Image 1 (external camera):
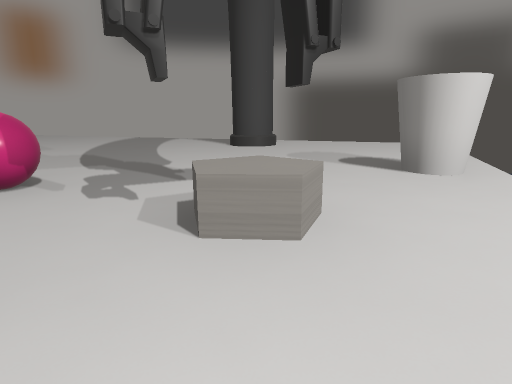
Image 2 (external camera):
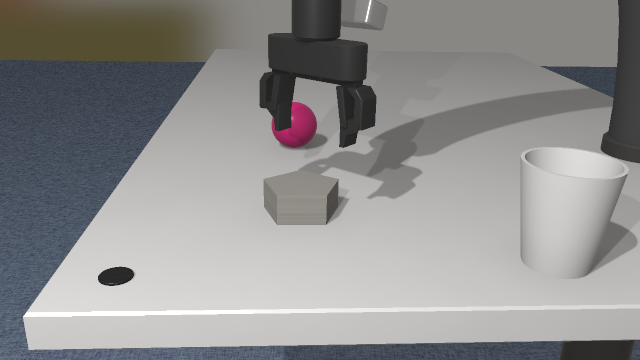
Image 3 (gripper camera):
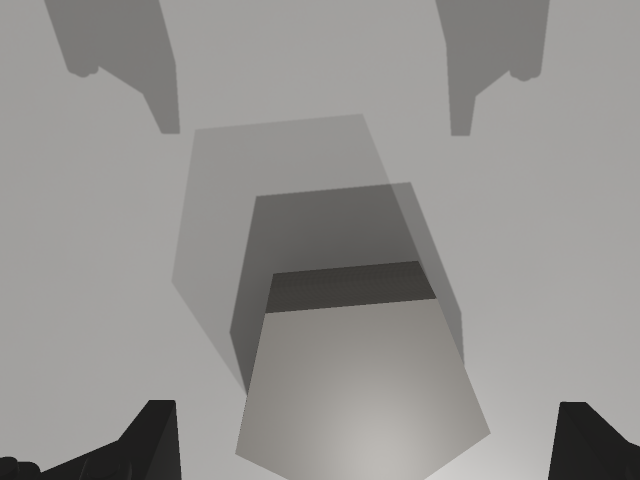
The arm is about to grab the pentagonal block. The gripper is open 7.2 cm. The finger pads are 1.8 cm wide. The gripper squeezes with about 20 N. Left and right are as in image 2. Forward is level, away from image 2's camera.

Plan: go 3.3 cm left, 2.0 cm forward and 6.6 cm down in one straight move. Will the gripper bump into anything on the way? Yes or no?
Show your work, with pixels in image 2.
Path of the gripper's tip: (314, 136) to (280, 193)
Height above the table: 6.9 cm to 0.3 cm
After 4.8 cm, a finger hits the pentagonal block at (327, 179).
Answer: Yes
